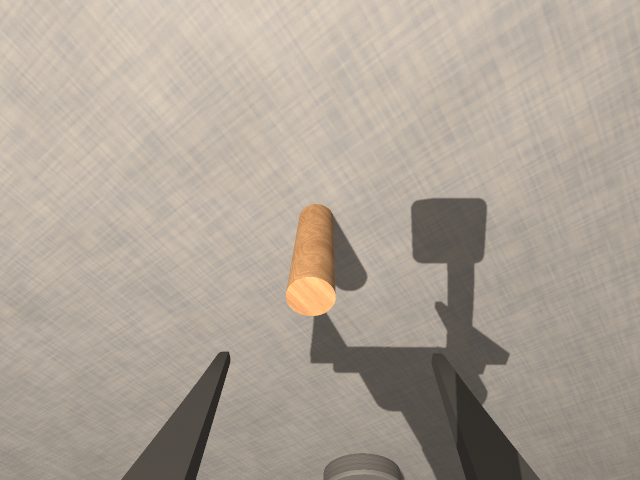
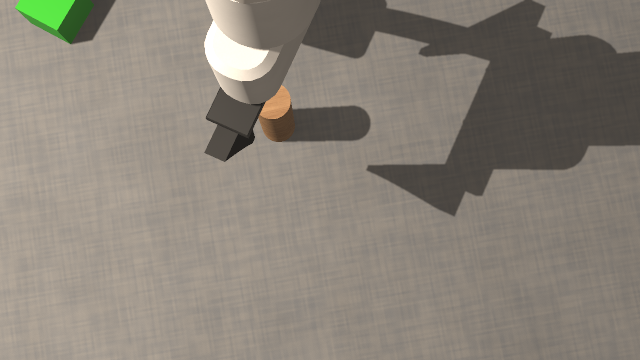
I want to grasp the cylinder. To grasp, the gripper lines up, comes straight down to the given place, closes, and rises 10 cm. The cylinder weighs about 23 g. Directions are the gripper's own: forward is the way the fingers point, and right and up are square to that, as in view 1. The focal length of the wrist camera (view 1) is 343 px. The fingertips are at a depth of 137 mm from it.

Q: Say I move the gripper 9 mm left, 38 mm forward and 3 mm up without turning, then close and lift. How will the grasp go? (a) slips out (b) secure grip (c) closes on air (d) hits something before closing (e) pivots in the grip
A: b
